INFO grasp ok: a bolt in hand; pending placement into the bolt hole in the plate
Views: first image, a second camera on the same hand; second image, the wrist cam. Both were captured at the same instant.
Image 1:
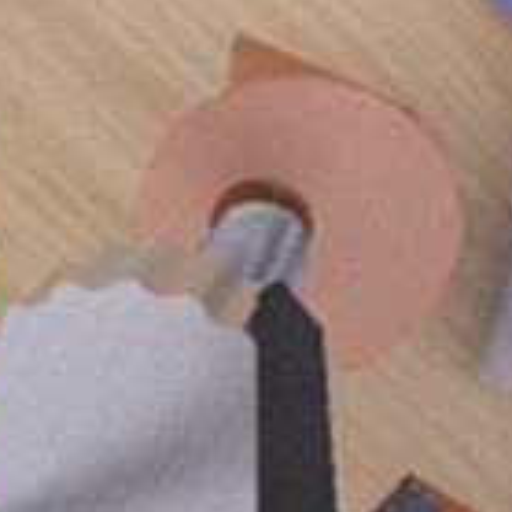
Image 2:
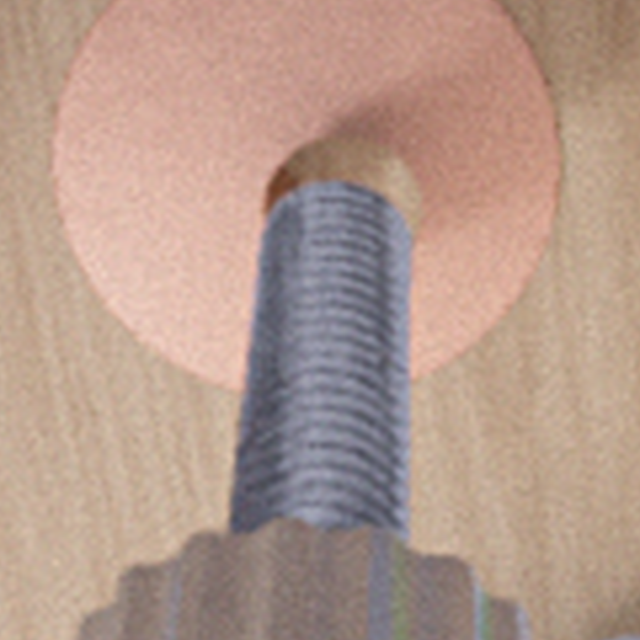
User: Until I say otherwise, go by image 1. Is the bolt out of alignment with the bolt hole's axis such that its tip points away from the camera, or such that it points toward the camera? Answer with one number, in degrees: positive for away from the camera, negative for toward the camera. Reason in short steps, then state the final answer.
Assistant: Tip at (259, 248)
50 mm back along its center line: (206, 329)
If it were straight, that would be at (255, 379)
The difference has a component of 43.9 px toward the camera
At about 5.26 px/mm, that's 43.9 / 5.26 = 8.3 mm
Its back end leans asin(8.3 / 50) = 10° that way, so its tip points away from the camera
So: 10
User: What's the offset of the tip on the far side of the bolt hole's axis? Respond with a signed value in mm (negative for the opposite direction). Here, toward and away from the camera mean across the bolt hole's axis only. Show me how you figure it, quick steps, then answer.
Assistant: Image 1: tip at (259, 248), bolt hole at (261, 226)
Image 2: tip at (336, 241), bolt hole at (342, 211)
Let g be the gap along the axis, d the offset away from image 1's camera, and s the offset to the right in image 1
s ≈ -0.1 mm
In image 1 it looks 4.3 mm out along the axis: 0.42 g + 0.91 d = 4.3
In image 2 it looks 3.8 mm out along the axis: 0.33 g - 0.84 d - 0.42 s = 3.8
Solving: g = 10.8 mm, d = -0.2 mm
So: -0.2
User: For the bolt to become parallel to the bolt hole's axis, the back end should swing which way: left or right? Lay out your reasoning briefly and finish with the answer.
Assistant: Tip at (259, 248)
50 mm back along its center line: (206, 329)
If it were straight, that would be at (255, 379)
The difference has a component of 49.8 px left
At about 6.08 px/mm, that's 49.8 / 6.08 = 8.2 mm
Its back end leans asin(8.2 / 50) = 9° that way, so its tip points right
So: Right
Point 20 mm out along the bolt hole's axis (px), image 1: (259, 270)
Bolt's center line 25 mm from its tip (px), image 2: (328, 357)
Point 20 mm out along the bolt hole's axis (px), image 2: (331, 264)
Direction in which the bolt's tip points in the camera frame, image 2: [-0.04, -0.72, 0.70]
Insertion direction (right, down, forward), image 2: [-0.02, -0.53, 0.84]
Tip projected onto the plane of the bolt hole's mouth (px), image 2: (342, 213)
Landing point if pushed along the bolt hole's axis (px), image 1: (260, 225)
